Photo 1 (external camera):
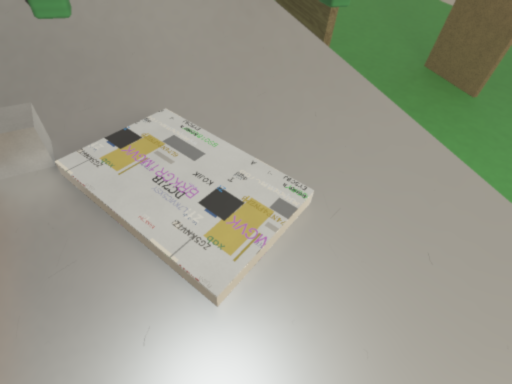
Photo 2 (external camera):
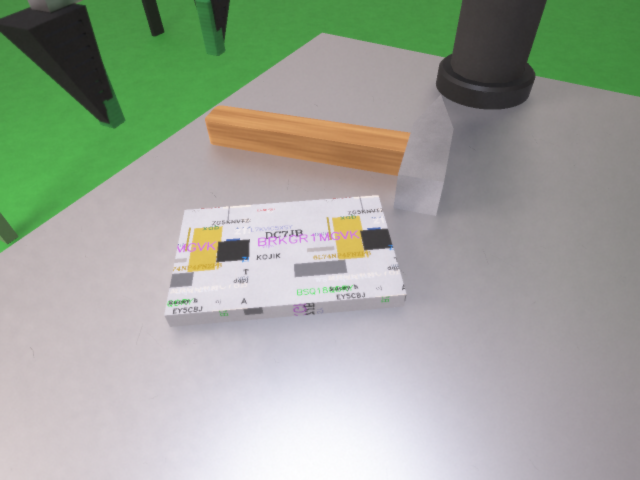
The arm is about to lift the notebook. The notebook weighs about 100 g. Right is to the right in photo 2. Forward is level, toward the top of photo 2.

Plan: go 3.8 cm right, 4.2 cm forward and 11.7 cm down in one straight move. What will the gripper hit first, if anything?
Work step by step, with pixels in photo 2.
Path of the gripper's tip: (170, 83) to (280, 208)
Height above the table: 11.3 cm to -0.5 cm
After 11.2 cm, a finger hits the notebook at (244, 236).
Answer: The notebook
